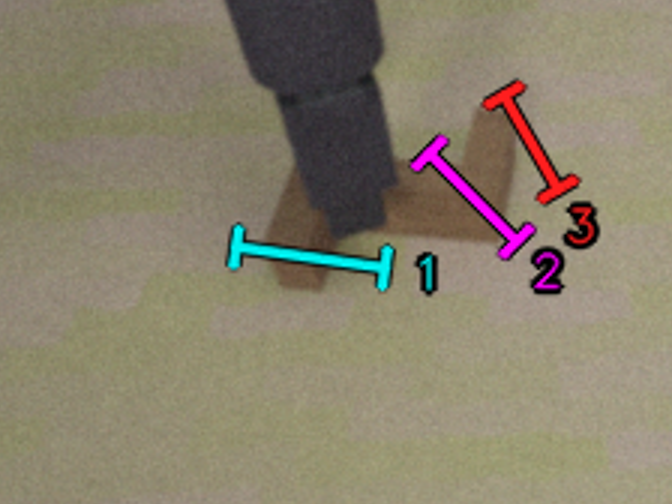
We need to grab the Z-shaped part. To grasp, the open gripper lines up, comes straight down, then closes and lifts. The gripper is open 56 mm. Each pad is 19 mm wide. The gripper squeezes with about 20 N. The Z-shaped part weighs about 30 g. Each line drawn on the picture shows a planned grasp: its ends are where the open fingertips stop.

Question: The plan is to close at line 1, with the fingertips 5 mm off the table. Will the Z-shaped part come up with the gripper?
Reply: Yes.
